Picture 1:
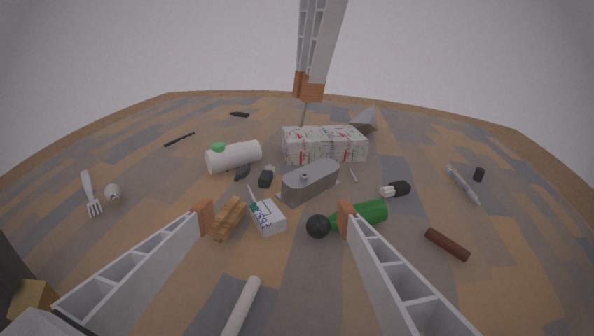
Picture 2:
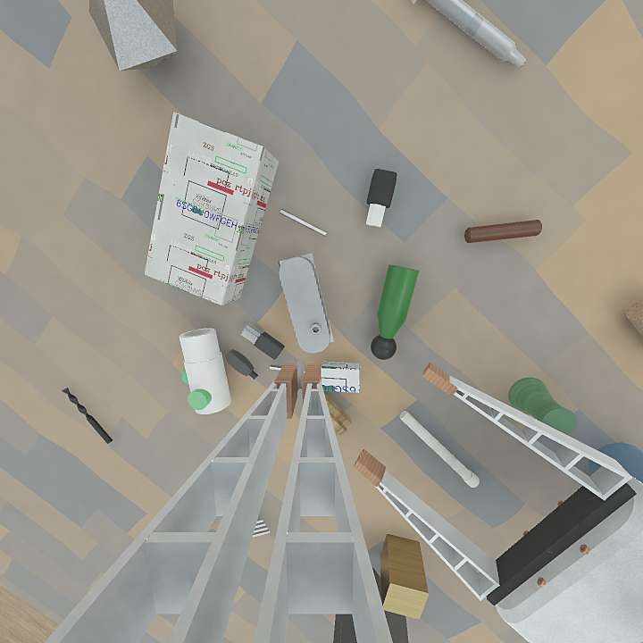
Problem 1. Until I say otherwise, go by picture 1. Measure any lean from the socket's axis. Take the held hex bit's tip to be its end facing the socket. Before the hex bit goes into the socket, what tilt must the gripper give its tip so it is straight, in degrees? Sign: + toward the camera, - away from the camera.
+4°

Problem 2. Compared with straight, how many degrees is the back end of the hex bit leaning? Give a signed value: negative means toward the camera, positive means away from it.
-4°

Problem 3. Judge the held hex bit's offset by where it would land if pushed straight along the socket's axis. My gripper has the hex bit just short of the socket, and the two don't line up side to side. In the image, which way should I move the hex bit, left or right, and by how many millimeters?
Right, 10 mm

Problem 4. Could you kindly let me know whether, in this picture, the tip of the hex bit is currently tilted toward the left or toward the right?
The tip is tilted toward the left.

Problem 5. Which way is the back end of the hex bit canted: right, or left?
It's canted right.
